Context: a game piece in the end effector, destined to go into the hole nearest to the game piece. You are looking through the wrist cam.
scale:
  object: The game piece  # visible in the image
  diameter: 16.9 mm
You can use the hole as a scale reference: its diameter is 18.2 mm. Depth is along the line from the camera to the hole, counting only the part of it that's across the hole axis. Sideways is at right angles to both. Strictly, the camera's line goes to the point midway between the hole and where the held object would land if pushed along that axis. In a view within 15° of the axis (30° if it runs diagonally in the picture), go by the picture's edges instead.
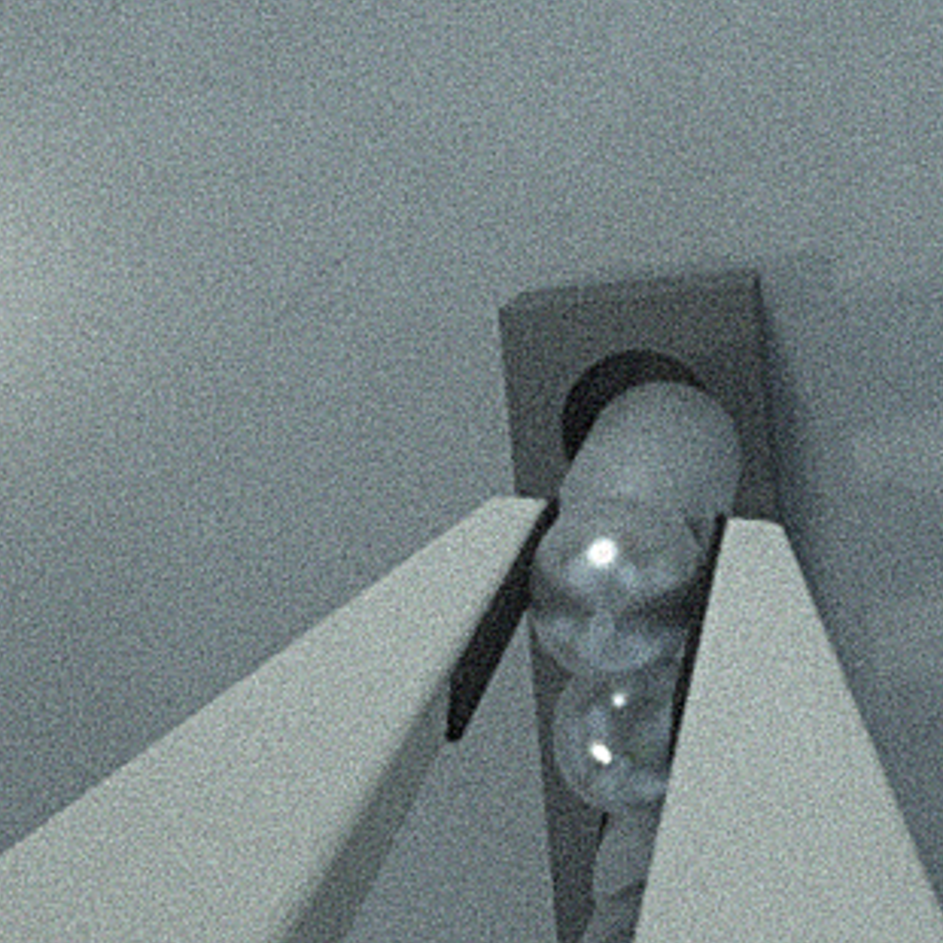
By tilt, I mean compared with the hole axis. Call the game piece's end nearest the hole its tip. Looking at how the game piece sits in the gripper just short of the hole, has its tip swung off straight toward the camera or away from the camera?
Its tip has swung 2° toward the camera.

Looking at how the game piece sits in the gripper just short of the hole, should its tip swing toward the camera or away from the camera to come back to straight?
Its tip should swing 2° away from the camera.

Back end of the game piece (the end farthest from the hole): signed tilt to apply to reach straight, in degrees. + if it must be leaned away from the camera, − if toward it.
-2°

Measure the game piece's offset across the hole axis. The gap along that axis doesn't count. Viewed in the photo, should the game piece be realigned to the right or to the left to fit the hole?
Left

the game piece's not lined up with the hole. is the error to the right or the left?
to the right

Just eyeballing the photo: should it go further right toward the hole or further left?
It should go further left.
